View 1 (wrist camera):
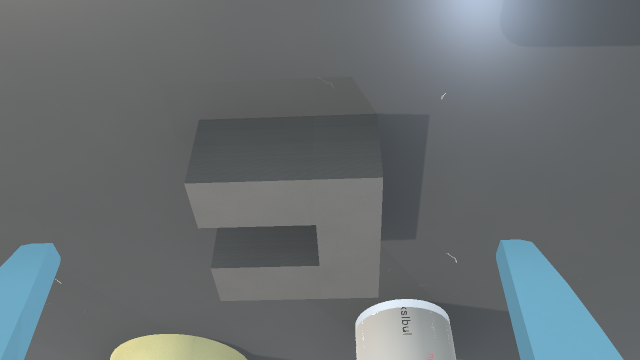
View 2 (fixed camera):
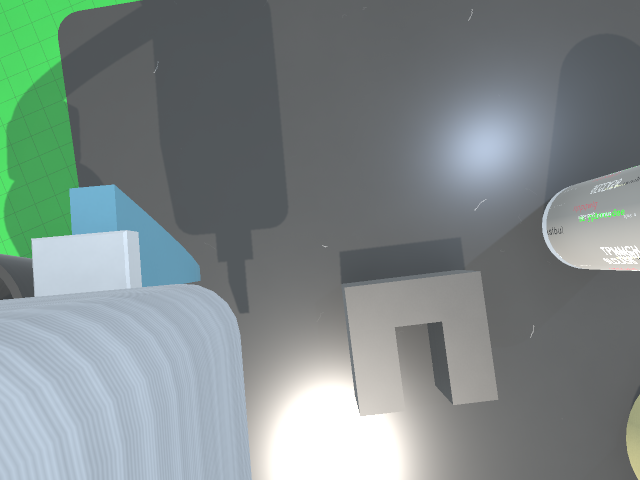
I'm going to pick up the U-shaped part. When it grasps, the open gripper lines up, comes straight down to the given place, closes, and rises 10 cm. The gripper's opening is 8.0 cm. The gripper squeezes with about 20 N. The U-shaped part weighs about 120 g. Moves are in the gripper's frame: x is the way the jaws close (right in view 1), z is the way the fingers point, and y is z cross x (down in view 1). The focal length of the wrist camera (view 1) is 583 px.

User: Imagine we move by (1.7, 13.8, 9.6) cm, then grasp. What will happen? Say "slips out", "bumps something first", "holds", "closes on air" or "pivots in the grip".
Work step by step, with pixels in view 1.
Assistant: Open fingertips: (261, 267) and (433, 265)
Their height above the table: 1.2 cm
Way in: clear.
Between the pads: nothing. They close 0.4 cm to the side of it.
Answer: closes on air

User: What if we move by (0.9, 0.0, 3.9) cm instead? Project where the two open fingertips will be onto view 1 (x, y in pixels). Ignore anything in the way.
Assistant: (150, 112) and (501, 108)

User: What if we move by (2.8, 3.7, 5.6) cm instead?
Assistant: (256, 174) and (531, 172)

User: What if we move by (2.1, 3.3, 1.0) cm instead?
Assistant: (209, 303) and (554, 301)

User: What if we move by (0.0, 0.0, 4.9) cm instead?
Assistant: (121, 88) and (455, 84)
